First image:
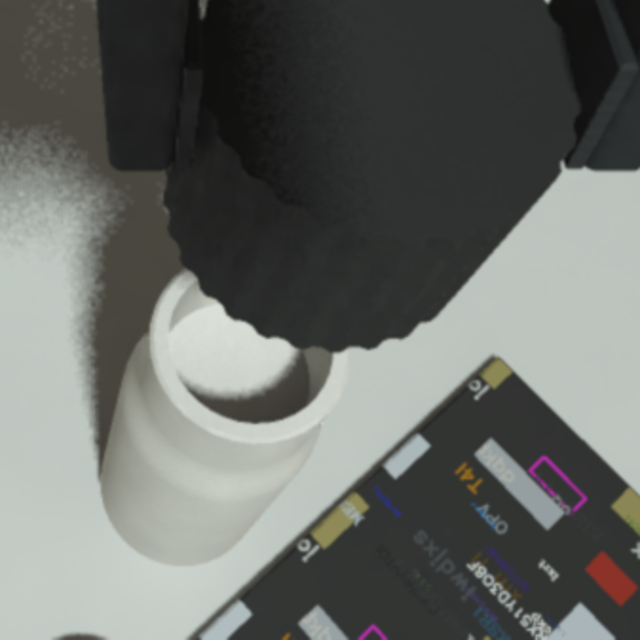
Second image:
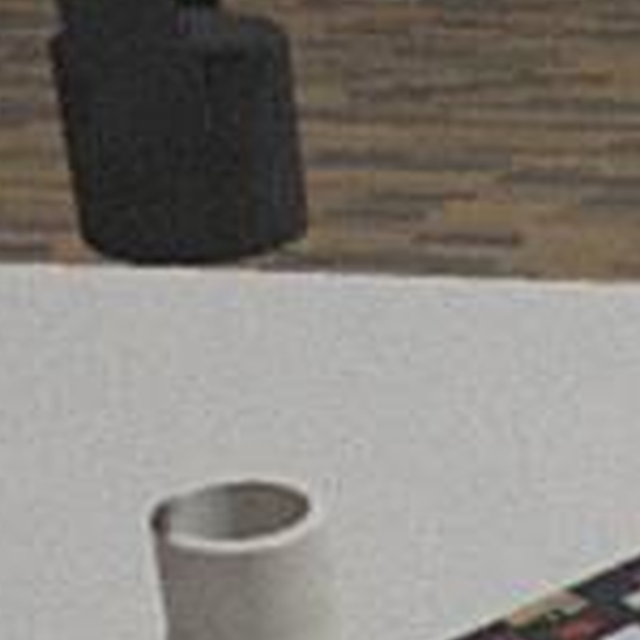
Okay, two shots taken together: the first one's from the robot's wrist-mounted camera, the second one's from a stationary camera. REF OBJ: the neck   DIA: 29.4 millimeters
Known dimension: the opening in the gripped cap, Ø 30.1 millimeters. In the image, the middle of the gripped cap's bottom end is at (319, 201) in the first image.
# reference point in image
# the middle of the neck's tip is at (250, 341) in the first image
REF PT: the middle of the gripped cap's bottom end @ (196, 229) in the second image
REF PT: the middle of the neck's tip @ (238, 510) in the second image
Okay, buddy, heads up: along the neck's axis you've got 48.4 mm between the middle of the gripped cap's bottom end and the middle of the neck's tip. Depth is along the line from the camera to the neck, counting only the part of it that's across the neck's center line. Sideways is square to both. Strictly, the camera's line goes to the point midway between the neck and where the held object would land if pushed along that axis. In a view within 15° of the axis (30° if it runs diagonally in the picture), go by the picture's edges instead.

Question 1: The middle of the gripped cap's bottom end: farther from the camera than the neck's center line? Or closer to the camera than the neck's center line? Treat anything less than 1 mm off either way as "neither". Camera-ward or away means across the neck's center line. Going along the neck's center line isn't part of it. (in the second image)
neither
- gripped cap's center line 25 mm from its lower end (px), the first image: (375, 90)
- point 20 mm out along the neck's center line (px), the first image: (275, 293)
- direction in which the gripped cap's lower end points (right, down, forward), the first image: [-0.04, 0.47, 0.88]
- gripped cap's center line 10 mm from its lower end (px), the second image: (187, 166)
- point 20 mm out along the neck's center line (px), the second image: (222, 399)
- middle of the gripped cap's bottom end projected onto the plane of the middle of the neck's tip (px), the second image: (237, 510)
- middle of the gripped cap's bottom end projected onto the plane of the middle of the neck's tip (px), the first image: (250, 340)
